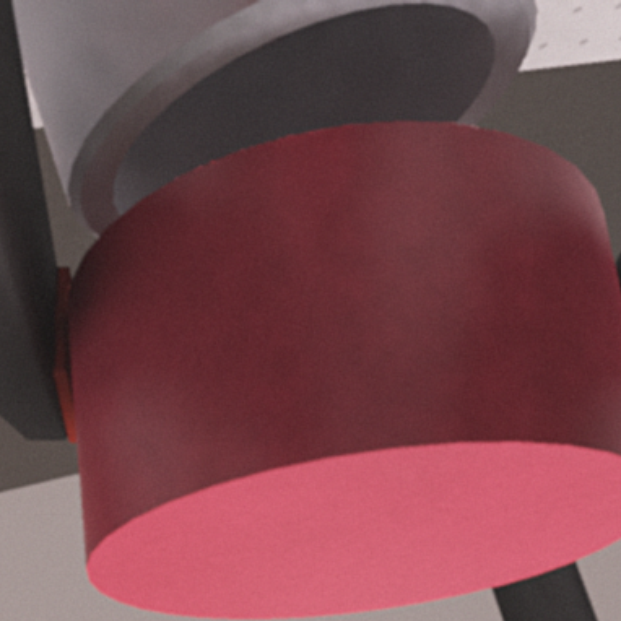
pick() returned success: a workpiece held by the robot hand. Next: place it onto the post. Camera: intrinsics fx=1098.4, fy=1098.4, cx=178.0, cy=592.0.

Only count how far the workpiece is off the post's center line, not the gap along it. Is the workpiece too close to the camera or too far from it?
Too far
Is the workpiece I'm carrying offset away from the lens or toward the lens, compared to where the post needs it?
It's offset away from the lens.
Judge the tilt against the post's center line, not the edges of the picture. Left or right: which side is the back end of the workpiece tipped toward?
Left
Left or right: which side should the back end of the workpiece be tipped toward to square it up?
Right
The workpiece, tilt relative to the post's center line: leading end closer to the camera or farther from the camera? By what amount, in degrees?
12° farther
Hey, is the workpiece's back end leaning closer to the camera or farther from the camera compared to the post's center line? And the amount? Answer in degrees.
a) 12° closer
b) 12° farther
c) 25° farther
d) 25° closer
a
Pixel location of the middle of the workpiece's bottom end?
(328, 293)
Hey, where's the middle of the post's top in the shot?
(301, 139)
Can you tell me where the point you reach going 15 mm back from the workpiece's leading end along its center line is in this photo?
(350, 450)
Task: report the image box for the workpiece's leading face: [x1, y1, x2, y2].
[67, 118, 601, 403]
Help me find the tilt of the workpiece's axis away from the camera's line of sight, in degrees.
61
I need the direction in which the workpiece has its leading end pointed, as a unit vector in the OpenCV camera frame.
[-0.09, -0.96, 0.25]
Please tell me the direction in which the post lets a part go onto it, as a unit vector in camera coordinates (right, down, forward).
[-0.31, -0.95, 0.09]
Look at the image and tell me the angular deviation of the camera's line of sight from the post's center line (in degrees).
66
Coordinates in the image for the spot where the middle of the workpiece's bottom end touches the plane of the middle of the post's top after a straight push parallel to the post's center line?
(283, 165)
